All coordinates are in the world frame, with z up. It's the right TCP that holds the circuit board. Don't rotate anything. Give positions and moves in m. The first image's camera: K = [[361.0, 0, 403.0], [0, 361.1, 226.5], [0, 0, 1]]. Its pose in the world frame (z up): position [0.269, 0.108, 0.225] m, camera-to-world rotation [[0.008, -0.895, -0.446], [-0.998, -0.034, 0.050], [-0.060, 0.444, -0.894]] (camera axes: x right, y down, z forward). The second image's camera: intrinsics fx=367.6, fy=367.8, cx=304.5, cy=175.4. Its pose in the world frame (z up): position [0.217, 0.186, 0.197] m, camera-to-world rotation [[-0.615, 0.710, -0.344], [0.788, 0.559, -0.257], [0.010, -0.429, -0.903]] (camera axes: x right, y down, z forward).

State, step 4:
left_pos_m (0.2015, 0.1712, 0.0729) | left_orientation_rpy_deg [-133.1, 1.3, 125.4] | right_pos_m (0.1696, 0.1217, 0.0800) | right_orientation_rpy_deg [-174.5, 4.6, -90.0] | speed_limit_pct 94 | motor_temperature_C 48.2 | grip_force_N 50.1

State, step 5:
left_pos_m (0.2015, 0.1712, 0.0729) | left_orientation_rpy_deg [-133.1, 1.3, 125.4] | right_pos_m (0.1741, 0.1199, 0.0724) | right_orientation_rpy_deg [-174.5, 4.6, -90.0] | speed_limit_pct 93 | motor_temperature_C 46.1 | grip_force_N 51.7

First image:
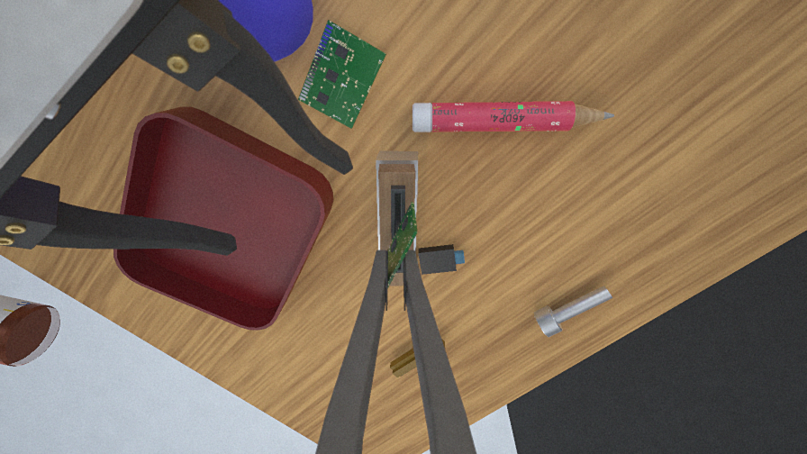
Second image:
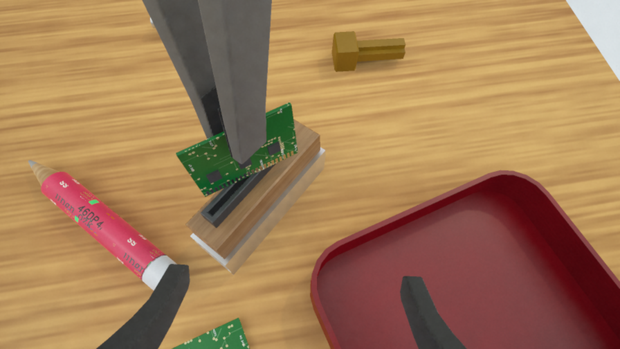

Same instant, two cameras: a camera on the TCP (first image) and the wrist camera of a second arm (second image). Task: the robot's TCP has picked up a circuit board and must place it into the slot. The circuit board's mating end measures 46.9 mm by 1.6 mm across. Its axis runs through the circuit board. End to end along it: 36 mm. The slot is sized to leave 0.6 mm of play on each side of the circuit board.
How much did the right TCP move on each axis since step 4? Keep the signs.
(0.0045, -0.0018, -0.0076)
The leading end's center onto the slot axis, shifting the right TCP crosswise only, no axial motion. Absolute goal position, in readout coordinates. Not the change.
(0.1760, 0.1182, 0.0723)
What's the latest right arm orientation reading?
[-174.5, 4.6, -90.0]
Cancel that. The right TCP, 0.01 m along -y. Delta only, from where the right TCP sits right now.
(0.0000, -0.0100, 0.0000)
